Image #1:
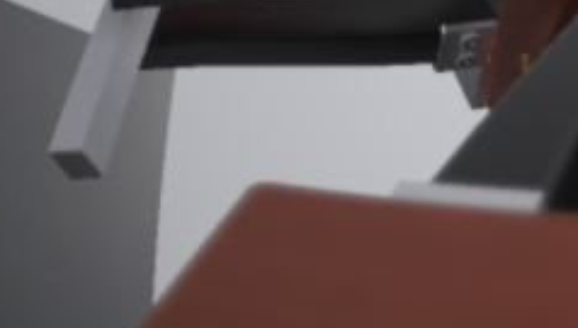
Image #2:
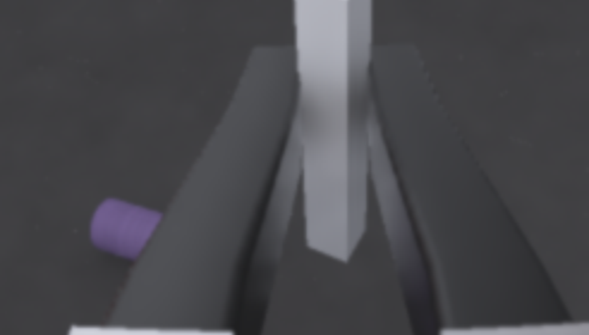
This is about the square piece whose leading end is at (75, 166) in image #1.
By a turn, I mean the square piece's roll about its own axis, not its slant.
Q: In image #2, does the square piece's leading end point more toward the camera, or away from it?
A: away
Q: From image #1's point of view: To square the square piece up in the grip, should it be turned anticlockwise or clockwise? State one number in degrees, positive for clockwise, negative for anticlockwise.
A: 27
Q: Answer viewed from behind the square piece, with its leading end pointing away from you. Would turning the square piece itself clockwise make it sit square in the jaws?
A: no
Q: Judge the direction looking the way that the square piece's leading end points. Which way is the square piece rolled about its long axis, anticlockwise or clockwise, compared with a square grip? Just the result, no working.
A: clockwise
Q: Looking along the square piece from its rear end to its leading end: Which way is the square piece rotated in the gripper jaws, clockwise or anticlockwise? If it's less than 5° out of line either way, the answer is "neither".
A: clockwise
